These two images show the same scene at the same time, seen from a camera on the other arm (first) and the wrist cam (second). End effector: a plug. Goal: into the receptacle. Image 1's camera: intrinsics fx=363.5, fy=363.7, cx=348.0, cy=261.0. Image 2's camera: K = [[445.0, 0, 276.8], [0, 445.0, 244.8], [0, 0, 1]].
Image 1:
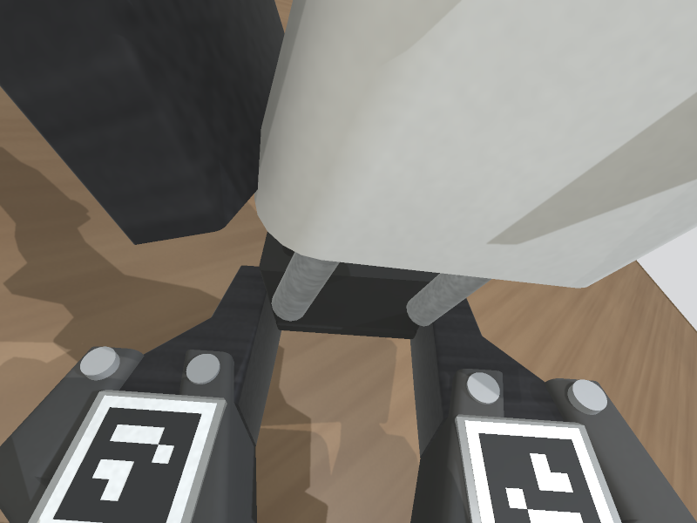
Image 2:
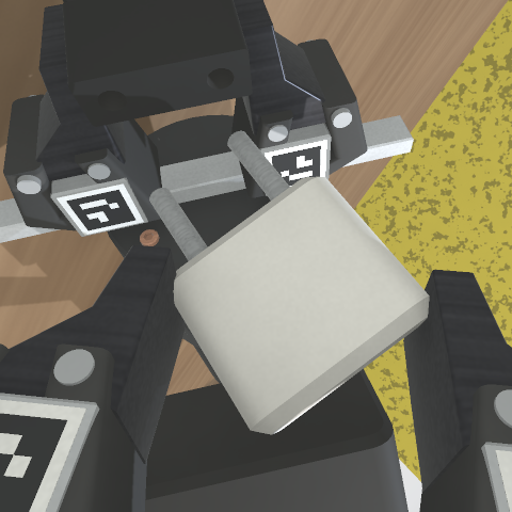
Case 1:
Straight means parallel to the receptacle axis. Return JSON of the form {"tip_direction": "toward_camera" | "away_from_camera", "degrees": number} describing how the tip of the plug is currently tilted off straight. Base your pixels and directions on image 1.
{"tip_direction": "toward_camera", "degrees": 2}
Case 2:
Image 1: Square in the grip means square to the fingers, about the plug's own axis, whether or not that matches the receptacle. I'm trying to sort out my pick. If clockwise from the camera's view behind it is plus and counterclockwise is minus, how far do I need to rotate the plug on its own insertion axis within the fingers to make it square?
13°
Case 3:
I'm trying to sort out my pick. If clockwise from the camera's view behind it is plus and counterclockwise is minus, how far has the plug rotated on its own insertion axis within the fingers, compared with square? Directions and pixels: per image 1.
-13°
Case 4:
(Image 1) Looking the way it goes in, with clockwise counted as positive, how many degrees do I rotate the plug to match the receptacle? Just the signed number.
+11
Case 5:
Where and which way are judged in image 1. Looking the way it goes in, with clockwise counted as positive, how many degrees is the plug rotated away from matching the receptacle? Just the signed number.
-11
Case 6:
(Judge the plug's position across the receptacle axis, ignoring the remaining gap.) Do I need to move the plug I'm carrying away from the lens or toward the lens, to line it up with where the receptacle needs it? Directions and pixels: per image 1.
I need to move it away from the lens.
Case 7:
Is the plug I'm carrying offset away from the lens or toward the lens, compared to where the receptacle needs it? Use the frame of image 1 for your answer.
It's offset toward the lens.
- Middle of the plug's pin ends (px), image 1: [358, 310]
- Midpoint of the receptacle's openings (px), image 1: [351, 249]
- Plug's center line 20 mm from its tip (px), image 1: [445, 215]
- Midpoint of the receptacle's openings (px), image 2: [167, 89]
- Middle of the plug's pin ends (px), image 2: [197, 165]
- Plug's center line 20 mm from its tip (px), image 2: [251, 240]
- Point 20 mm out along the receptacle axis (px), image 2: [184, 186]
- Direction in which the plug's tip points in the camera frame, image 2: [-0.56, -0.74, 0.37]
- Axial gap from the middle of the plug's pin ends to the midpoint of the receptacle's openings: 6 mm
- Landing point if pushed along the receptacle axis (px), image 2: [191, 140]
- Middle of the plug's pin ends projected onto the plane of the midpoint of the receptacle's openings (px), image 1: [355, 330]
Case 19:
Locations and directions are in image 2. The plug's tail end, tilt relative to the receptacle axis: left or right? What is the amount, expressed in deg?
Right, 20°
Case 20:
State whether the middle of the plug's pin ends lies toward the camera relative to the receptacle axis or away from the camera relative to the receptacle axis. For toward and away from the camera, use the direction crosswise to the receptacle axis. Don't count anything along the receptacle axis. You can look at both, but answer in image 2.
Away
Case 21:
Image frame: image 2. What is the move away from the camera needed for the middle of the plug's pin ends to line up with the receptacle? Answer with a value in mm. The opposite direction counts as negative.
-15
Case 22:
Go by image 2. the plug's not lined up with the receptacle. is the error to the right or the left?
to the right
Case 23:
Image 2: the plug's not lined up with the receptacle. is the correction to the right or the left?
to the left
